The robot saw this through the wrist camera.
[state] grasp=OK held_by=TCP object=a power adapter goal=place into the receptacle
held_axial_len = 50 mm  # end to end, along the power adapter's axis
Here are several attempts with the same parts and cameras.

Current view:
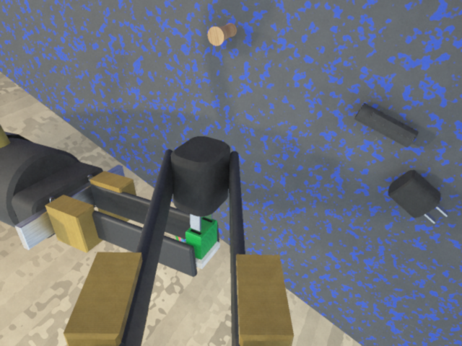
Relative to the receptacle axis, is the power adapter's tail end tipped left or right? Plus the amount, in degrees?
0°
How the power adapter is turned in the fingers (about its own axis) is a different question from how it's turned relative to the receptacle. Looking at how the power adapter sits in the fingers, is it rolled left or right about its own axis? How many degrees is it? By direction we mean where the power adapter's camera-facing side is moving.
Left, 29°
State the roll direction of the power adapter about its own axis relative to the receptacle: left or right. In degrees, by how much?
0°
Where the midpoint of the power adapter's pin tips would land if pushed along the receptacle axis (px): (201, 225)

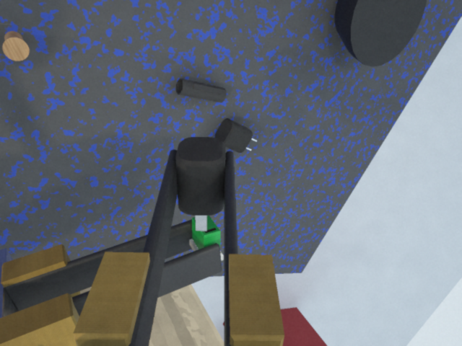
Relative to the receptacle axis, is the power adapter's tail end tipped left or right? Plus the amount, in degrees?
0°
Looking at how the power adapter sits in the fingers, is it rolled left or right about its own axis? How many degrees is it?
0°
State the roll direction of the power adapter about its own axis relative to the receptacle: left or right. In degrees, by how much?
Left, 26°
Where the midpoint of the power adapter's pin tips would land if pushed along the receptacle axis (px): (201, 225)

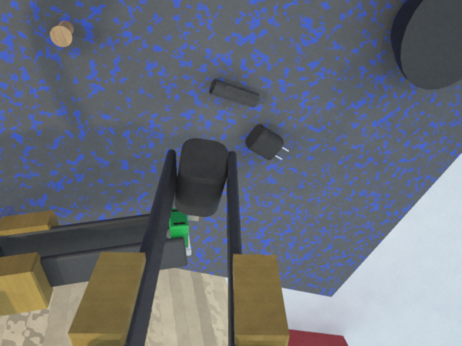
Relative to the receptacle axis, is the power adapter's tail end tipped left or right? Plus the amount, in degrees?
Right, 5°
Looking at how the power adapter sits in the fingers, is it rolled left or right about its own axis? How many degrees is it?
Left, 2°
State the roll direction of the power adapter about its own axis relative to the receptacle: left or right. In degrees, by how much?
Left, 11°
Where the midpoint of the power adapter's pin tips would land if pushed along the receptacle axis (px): (193, 215)

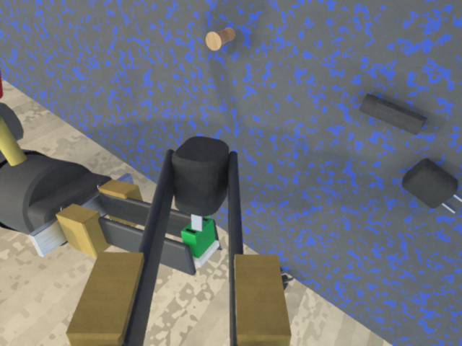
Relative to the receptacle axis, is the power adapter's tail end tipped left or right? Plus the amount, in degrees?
Right, 6°
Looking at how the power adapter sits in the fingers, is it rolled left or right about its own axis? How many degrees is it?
Left, 20°
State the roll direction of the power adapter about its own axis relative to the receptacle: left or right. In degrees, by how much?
Right, 12°
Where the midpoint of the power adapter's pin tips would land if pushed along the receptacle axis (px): (202, 228)

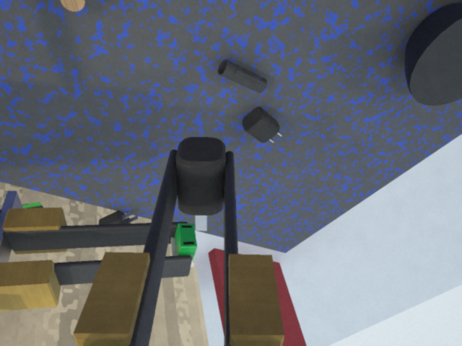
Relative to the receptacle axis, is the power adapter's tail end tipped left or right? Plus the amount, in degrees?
Left, 15°
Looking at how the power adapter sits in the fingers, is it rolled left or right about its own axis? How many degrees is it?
0°
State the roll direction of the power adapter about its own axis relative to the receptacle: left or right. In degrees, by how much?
Left, 12°
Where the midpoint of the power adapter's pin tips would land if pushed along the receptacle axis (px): (193, 246)

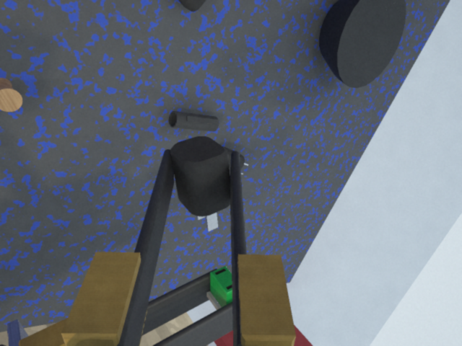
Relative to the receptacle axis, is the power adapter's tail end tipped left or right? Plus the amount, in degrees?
Left, 6°
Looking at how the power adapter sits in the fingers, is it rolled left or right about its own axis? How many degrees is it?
Right, 31°
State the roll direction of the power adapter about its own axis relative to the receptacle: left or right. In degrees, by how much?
Left, 1°
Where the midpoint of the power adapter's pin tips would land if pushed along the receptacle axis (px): (207, 257)

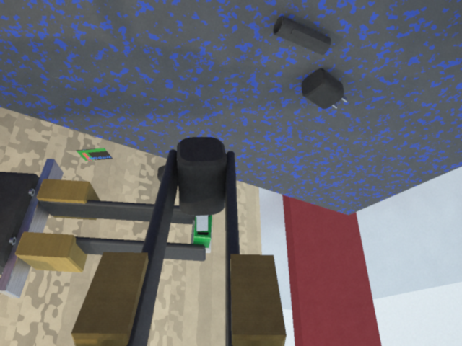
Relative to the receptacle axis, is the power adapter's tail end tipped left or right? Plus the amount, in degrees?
Left, 8°
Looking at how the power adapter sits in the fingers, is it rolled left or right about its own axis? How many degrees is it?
Right, 6°
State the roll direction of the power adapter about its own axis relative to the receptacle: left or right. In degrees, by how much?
Right, 6°
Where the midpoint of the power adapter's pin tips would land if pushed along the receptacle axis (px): (200, 232)

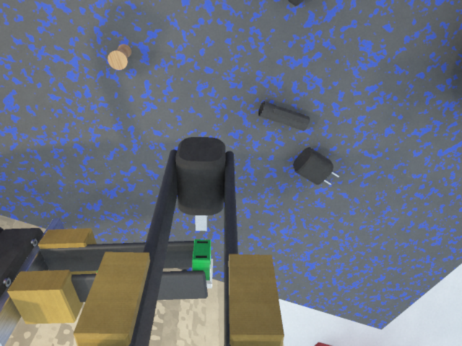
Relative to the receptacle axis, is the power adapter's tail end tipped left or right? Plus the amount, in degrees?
0°
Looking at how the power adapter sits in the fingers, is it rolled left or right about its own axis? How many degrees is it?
0°
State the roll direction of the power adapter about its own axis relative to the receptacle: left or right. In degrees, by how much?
0°
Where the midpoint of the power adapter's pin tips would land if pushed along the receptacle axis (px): (201, 249)
